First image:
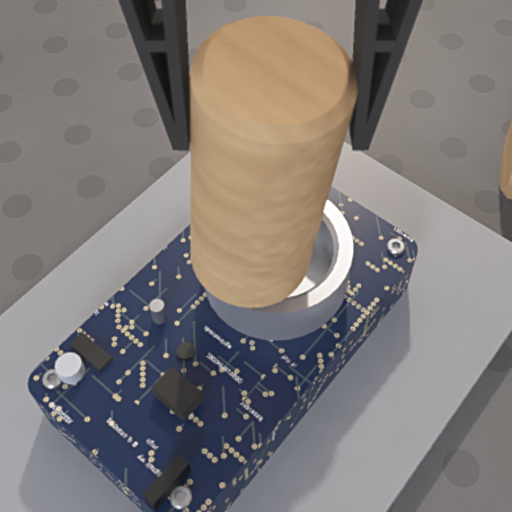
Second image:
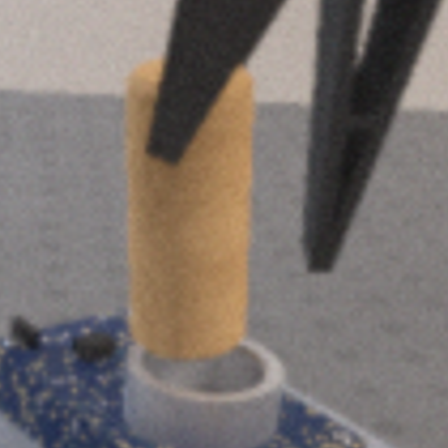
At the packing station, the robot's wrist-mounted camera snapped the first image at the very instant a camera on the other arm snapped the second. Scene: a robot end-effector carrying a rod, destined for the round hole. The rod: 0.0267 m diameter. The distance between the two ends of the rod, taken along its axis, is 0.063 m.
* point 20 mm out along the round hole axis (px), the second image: (213, 282)
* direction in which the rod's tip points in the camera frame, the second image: [0.02, 0.88, 0.48]
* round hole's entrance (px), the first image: (276, 244)
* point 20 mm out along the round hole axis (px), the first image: (276, 192)
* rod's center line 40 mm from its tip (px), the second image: (188, 173)
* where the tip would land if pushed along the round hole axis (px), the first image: (250, 264)
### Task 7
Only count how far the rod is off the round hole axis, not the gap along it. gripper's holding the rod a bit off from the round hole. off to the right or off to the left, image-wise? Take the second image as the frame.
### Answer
to the left
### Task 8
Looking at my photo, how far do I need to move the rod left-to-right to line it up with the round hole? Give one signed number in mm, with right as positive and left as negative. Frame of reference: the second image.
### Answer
+4.6 mm
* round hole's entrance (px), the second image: (205, 363)
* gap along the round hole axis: 3.3 mm
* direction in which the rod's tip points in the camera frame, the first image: [-0.09, 0.55, 0.83]
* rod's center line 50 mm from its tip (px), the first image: (269, 118)
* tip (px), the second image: (187, 336)
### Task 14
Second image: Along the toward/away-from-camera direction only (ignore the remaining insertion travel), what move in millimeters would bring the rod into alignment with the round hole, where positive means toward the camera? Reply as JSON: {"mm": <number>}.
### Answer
{"mm": 6.7}
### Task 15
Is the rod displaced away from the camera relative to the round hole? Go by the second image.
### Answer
Yes
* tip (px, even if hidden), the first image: (249, 256)
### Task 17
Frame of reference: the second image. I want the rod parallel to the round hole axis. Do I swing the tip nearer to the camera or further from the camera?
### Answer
nearer
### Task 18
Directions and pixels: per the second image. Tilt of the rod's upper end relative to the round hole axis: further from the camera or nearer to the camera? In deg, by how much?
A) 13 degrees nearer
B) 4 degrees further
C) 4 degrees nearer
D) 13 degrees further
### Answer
C
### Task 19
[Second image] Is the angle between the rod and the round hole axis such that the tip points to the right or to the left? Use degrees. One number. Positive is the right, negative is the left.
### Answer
4
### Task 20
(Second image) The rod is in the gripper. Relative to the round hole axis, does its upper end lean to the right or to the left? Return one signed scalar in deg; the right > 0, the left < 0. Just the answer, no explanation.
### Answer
-4
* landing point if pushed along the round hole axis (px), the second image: (186, 349)
